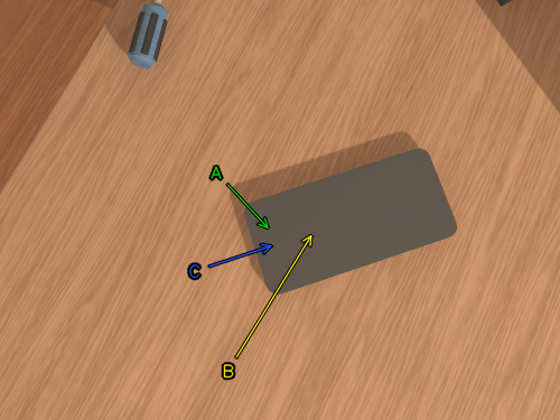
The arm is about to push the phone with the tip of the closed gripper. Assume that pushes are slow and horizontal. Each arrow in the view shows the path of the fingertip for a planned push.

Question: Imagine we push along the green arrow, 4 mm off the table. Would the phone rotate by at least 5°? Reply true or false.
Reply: true
